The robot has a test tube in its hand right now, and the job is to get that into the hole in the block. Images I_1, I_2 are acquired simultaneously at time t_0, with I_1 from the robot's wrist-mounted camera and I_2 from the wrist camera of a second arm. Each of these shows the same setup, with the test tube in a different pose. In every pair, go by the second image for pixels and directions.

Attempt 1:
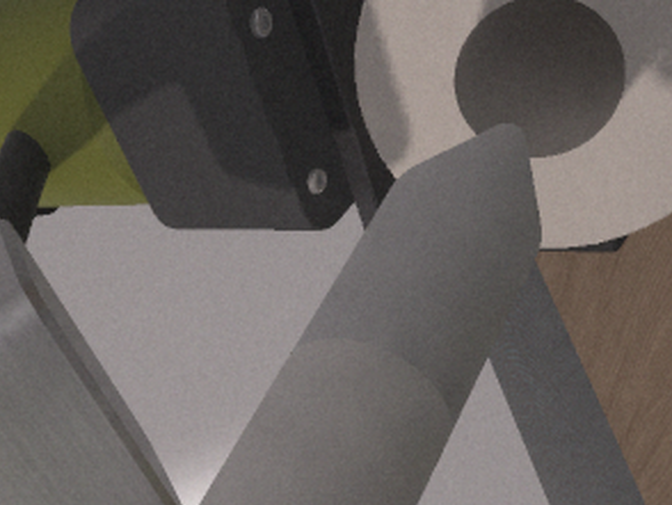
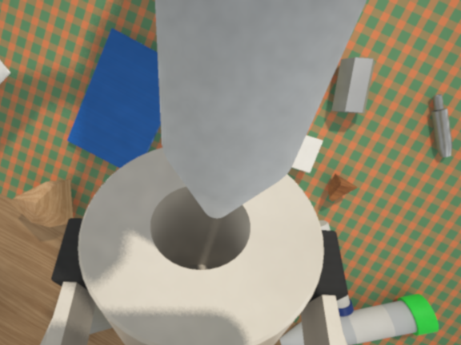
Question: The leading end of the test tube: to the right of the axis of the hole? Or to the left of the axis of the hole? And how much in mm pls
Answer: 4 mm right

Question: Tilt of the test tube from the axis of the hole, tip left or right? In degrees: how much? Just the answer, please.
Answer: 3° left
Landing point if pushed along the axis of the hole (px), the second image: (213, 230)
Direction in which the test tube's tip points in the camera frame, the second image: [-0.07, 0.62, 0.78]
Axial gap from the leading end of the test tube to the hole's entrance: 10 mm

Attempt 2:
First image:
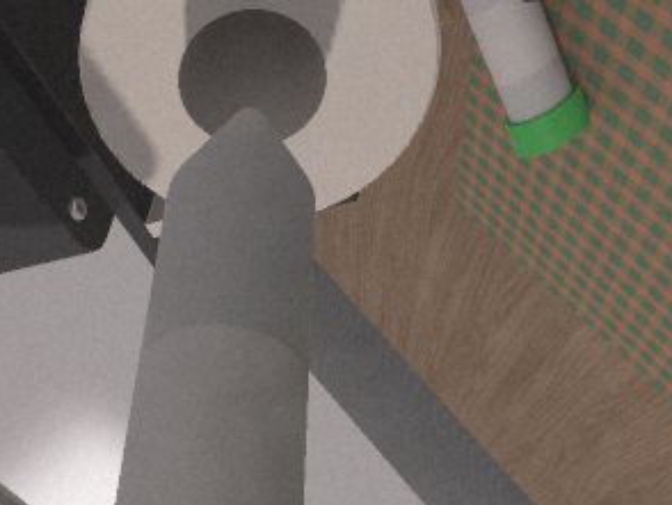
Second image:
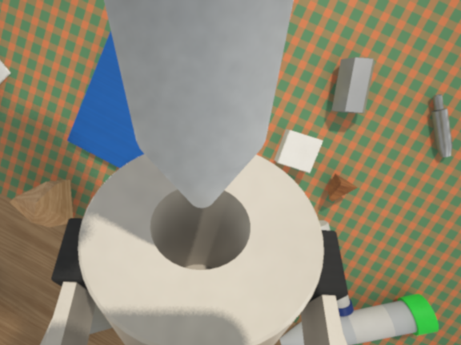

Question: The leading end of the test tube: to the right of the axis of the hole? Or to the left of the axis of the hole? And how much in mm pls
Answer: 0 mm

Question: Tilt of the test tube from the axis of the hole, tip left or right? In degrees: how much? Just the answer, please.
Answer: 2° right
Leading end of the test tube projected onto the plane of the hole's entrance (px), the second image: (201, 222)
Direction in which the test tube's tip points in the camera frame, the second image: [0.01, 0.64, 0.77]
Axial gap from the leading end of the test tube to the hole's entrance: 11 mm

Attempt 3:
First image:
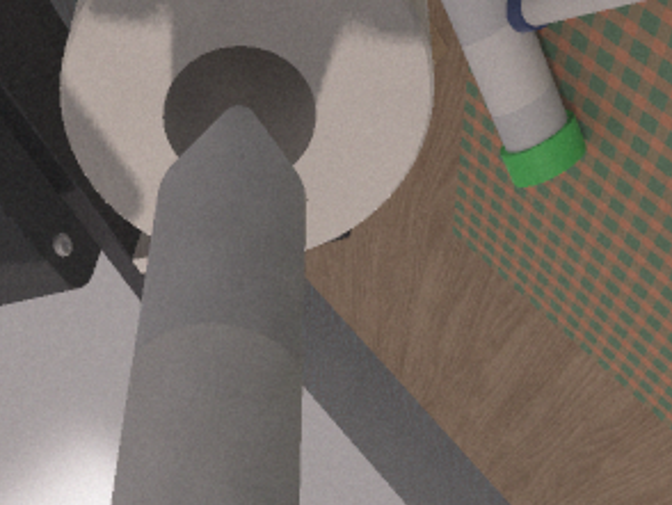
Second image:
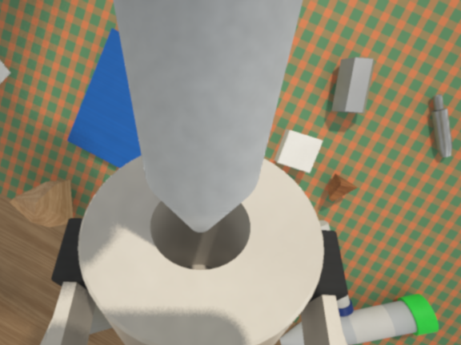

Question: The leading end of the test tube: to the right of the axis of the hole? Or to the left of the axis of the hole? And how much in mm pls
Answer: 0 mm

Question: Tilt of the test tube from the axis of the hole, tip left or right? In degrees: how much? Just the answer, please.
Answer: 0°
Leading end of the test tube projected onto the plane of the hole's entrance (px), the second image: (200, 223)
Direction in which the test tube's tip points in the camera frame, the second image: [-0.02, 0.64, 0.77]
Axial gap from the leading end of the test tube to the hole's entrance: 0 mm

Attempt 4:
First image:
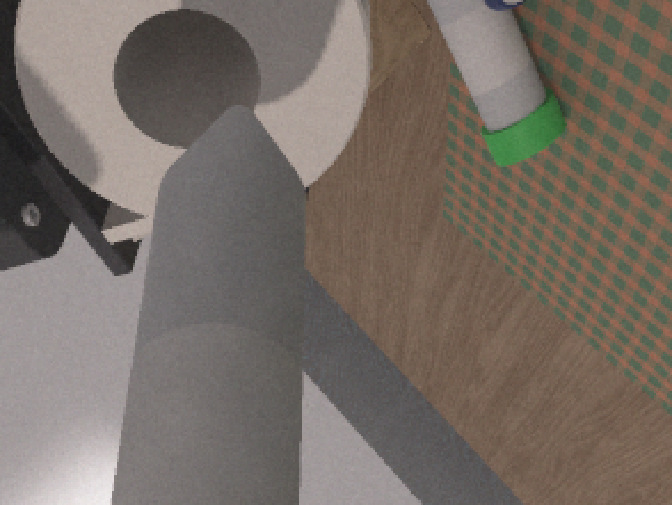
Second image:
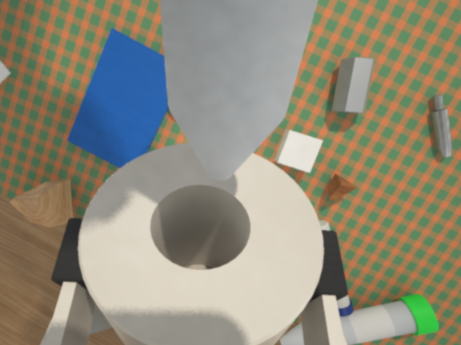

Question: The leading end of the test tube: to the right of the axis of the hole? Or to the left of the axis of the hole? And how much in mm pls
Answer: 4 mm right

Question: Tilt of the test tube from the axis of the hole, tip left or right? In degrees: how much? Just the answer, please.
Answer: 0°
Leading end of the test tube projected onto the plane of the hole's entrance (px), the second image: (217, 197)
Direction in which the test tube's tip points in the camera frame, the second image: [-0.02, 0.64, 0.77]
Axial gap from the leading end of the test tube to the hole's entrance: 11 mm
